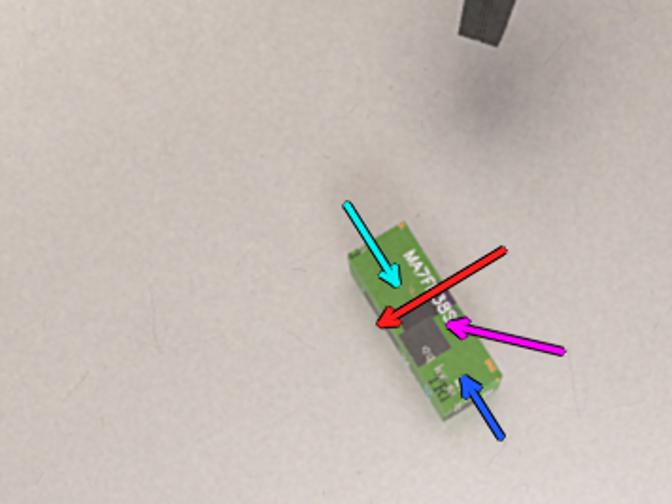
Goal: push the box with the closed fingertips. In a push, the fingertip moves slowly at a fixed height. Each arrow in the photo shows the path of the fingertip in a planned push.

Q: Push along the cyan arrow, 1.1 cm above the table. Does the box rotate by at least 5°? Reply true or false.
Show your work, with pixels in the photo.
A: The push goes from (346, 204) to (396, 283).
In the photo, it goes mostly down.
The center of mass is at (424, 322). Projected to the push's height, it's at (423, 326).
The push's line passes through the center of mass.
Pushing down, through the center of mass, slides it with almost no turn.
Answer: false
